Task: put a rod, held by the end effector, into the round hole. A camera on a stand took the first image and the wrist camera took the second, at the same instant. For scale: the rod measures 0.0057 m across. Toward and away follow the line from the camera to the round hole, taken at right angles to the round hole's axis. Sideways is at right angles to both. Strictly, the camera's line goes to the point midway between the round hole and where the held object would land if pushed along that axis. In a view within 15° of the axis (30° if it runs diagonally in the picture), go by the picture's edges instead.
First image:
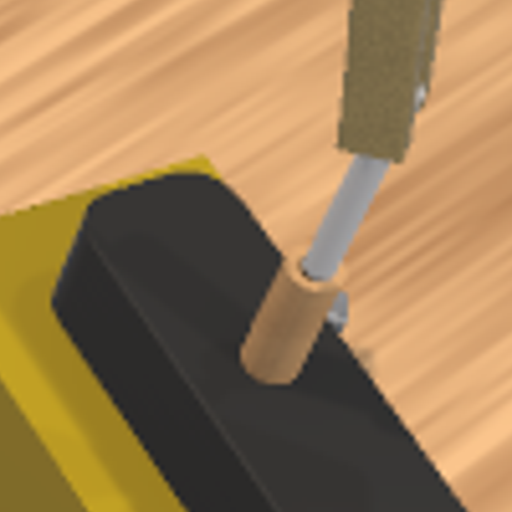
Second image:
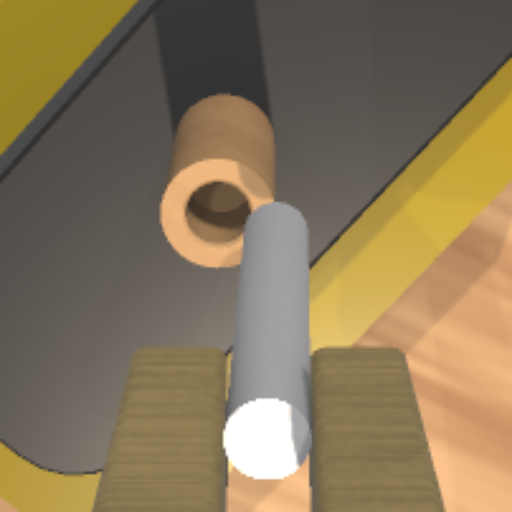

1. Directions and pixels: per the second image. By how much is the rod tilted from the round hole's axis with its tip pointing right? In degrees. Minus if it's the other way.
1
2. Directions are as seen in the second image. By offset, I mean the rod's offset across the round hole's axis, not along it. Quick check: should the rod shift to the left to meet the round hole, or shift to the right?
It should shift to the left.
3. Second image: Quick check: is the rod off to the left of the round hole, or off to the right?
It's off to the right.
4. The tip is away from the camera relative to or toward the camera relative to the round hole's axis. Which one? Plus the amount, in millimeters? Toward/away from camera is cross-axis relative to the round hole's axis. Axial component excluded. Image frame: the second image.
toward, 0.3 mm
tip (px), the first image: (319, 267)
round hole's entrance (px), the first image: (316, 267)
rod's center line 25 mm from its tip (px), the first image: (367, 168)
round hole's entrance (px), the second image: (217, 213)
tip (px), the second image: (276, 232)
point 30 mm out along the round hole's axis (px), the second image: (206, 330)
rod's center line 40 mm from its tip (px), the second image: (268, 413)
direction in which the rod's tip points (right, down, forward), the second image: [0.02, -0.26, 0.97]
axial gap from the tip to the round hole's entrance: 6.0 mm
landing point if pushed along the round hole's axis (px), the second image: (275, 212)
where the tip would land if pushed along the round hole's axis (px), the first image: (308, 289)
